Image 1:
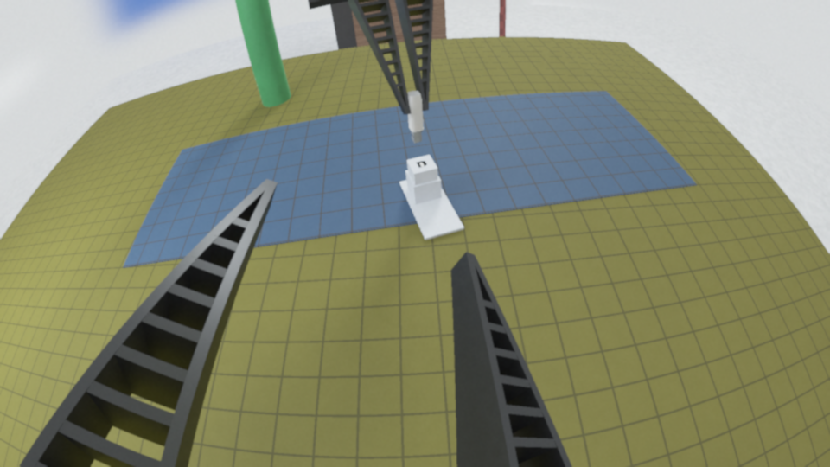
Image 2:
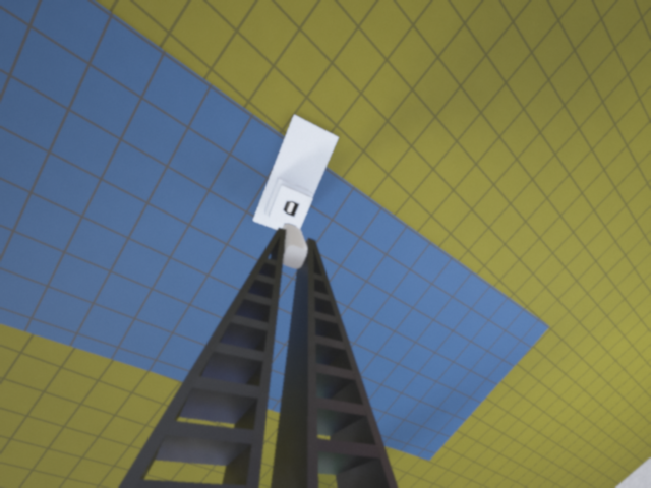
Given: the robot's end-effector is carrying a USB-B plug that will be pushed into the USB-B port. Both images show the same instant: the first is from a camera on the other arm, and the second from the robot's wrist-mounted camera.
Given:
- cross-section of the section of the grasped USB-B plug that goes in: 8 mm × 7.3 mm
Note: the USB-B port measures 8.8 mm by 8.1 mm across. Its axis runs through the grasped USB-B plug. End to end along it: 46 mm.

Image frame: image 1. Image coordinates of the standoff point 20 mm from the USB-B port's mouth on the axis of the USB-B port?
(420, 145)
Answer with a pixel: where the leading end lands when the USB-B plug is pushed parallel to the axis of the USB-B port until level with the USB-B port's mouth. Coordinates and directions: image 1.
(418, 158)
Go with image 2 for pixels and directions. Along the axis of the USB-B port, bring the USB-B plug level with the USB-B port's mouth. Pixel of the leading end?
(285, 220)
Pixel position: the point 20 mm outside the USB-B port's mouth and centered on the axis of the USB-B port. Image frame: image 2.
(293, 215)
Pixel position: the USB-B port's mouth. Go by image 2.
(290, 208)
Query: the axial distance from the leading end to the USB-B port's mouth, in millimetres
19.9 mm
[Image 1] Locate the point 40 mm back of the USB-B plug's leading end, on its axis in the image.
(414, 99)
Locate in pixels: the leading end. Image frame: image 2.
(288, 229)
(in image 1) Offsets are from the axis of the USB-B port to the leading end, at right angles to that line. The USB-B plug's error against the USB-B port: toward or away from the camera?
Away
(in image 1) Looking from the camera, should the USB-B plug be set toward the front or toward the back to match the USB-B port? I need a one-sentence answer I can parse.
It should be set toward the front.
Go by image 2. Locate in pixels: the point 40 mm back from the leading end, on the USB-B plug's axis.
(293, 252)
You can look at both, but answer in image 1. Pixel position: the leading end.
(417, 140)
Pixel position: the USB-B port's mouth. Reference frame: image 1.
(421, 163)
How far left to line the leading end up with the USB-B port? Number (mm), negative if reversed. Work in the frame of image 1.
-2.4
